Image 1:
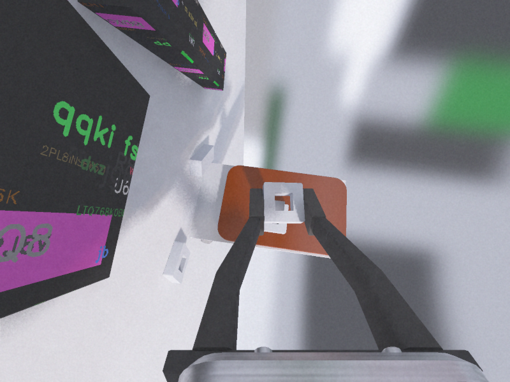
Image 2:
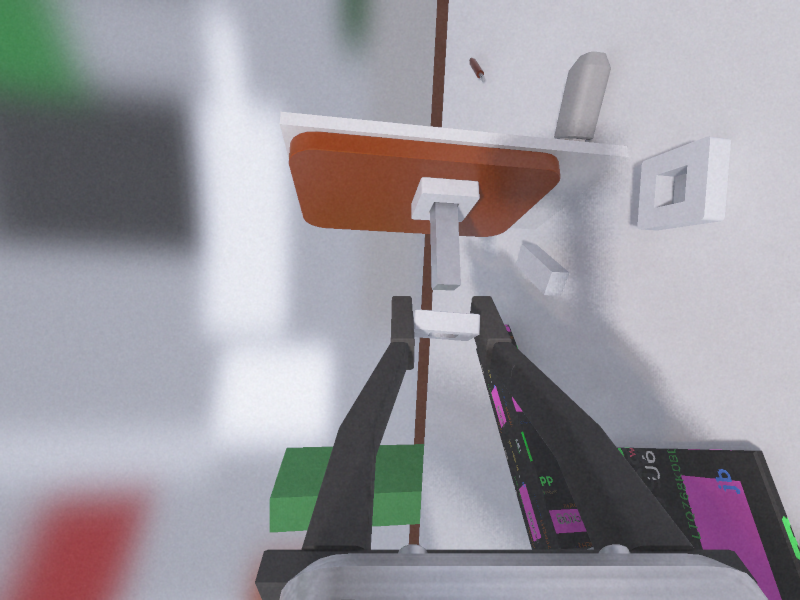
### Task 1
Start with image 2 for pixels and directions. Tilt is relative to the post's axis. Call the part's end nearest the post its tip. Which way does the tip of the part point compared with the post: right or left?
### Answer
Right

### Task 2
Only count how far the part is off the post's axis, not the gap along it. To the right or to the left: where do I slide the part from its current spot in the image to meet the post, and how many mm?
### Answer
To the right, 1 mm
